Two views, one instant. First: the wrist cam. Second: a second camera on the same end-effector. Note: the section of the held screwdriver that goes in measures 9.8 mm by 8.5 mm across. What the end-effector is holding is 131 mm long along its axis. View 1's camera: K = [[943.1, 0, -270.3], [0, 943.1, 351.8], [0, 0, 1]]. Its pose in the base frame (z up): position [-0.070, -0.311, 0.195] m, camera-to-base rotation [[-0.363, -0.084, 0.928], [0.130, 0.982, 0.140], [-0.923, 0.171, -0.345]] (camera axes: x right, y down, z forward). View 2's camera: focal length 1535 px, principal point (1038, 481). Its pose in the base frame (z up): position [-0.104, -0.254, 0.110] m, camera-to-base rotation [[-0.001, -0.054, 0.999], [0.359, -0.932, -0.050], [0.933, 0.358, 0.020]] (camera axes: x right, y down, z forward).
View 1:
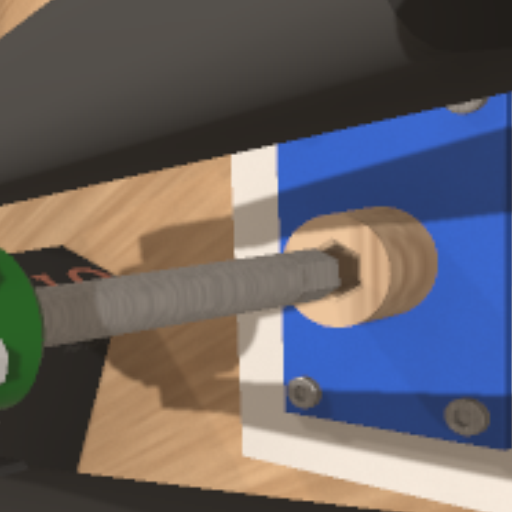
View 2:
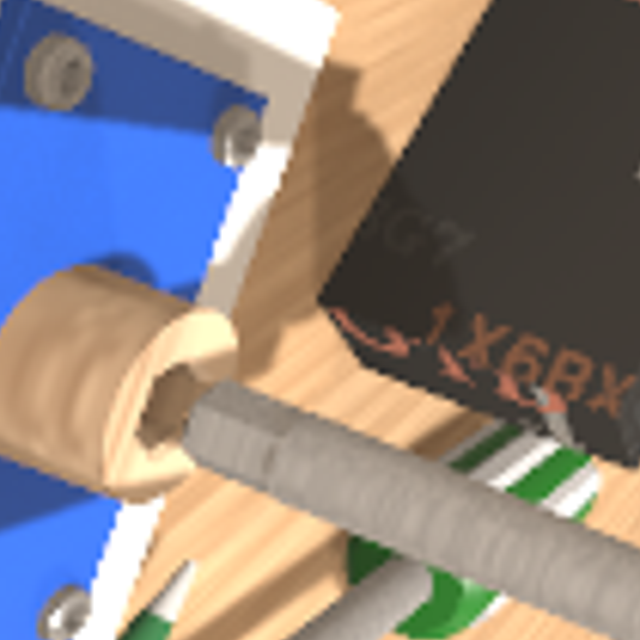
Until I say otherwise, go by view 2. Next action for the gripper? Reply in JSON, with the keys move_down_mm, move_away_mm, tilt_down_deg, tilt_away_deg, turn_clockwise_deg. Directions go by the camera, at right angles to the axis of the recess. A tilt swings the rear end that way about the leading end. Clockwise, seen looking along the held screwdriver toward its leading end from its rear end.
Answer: {"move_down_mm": 0.0, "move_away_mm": -0.2, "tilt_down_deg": -1, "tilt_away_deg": -1, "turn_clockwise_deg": 6}
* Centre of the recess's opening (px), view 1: (332, 271)
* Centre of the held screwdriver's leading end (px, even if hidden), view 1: (319, 273)
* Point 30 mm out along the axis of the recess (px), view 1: (213, 295)
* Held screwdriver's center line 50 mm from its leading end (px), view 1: (105, 307)
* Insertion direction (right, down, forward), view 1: [0.92, -0.17, 0.35]
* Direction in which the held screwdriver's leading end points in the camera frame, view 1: [0.93, -0.14, 0.33]
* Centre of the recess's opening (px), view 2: (174, 407)
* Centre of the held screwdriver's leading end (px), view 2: (205, 419)
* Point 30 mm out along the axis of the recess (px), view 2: (448, 513)
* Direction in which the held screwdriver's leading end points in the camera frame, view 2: [-0.92, -0.38, -0.04]
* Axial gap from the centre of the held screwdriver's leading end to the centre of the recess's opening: 3.3 mm
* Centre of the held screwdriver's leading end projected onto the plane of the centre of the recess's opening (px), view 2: (175, 407)
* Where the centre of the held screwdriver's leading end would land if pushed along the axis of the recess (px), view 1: (331, 271)
